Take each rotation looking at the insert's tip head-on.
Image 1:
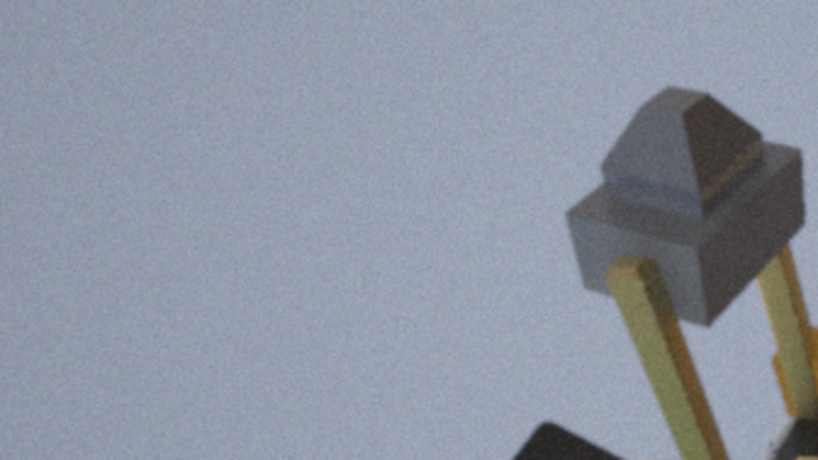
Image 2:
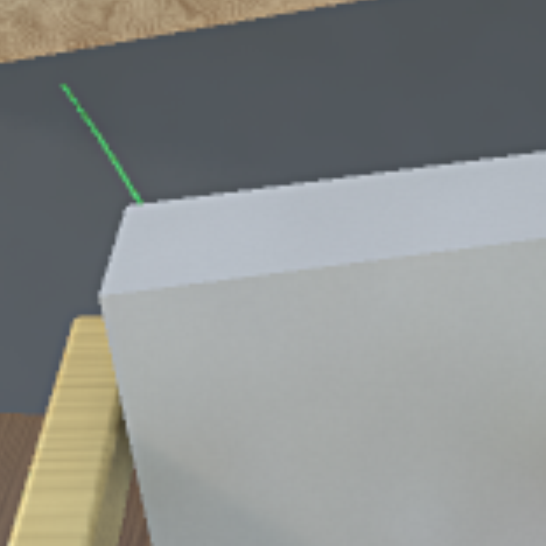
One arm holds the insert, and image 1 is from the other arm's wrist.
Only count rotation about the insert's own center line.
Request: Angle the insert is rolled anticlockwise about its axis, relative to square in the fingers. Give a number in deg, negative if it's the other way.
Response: -6
